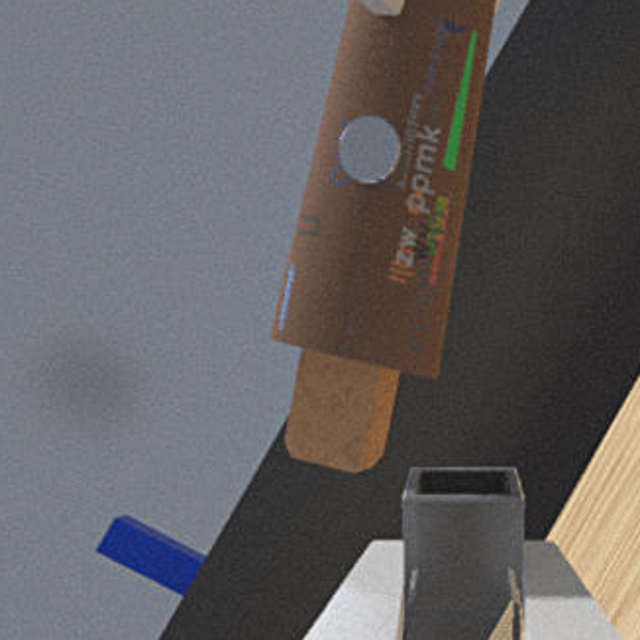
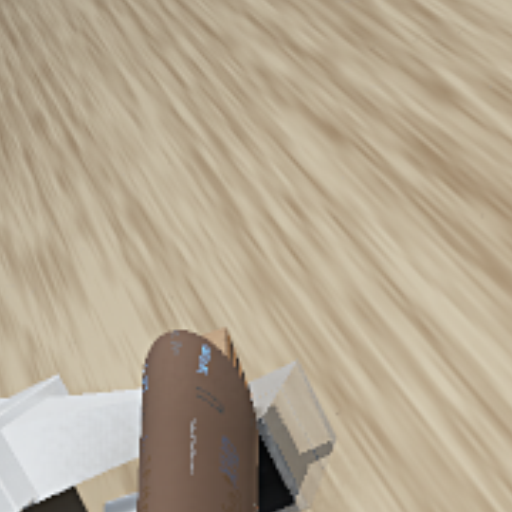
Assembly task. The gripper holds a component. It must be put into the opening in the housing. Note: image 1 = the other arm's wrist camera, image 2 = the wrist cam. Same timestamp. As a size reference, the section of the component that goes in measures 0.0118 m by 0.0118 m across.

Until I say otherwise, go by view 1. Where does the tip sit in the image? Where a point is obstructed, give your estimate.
(333, 462)
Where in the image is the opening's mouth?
(463, 481)
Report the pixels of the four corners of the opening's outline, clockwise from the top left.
(421, 470), (504, 470), (509, 494), (416, 494)
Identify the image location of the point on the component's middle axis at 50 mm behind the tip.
(401, 113)
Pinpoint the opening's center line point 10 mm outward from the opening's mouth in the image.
(463, 414)
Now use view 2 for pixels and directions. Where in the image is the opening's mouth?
(240, 483)
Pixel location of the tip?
(203, 368)
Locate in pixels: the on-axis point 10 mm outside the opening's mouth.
(227, 507)
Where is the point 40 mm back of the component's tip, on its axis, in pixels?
(198, 498)
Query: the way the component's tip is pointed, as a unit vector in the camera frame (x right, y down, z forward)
[0.02, -0.52, 0.86]
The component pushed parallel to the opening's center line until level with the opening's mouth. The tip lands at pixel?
(205, 364)
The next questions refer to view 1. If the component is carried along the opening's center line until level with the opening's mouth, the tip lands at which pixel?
(333, 474)
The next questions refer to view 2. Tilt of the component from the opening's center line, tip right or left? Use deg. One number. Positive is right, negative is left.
-13
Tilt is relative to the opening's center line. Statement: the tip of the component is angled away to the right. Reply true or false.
false
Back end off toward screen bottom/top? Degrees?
Toward screen bottom, 8°
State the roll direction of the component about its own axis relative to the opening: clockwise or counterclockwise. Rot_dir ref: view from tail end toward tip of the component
Clockwise
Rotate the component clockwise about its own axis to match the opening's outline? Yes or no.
No
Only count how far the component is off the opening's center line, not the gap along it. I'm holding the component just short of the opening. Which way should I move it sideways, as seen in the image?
Right.
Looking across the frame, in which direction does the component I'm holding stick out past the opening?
To the left.
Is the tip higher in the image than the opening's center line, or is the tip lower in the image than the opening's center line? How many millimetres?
Higher, 19.4 mm
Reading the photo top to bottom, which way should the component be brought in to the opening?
Toward the bottom
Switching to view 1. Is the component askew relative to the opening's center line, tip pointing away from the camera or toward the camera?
Toward
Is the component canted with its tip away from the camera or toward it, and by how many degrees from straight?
Tip toward the camera, 6°
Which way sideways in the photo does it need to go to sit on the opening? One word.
right
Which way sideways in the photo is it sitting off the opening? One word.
left
